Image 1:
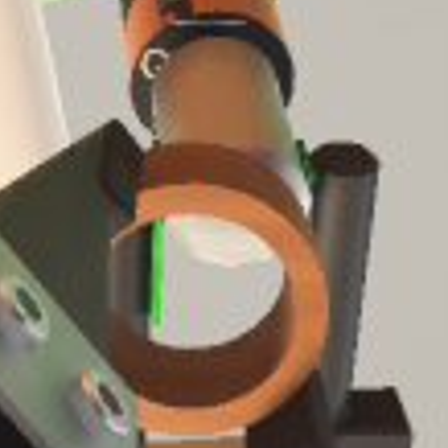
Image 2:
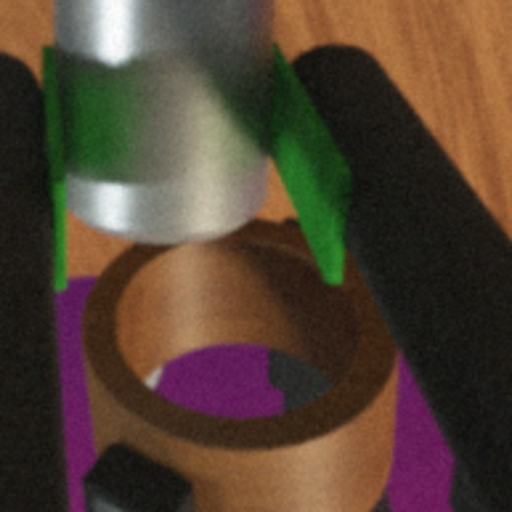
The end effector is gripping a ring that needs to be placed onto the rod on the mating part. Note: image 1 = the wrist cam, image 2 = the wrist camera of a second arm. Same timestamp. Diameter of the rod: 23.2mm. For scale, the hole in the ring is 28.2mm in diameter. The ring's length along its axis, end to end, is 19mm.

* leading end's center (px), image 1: (190, 260)
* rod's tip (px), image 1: (239, 214)
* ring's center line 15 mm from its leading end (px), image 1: (190, 302)
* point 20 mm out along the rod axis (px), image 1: (256, 295)
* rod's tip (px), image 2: (160, 205)
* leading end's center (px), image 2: (235, 319)
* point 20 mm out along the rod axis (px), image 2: (157, 366)
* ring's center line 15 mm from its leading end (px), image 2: (239, 406)
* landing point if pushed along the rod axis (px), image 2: (239, 189)
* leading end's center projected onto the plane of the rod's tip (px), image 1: (181, 196)

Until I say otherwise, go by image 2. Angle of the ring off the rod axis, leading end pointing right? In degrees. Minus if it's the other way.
-3

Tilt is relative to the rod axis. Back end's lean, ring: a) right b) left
a

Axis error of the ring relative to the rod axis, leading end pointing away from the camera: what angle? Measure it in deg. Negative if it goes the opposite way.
-17

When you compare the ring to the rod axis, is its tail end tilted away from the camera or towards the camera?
away

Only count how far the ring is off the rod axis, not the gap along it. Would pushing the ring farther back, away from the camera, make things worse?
Yes
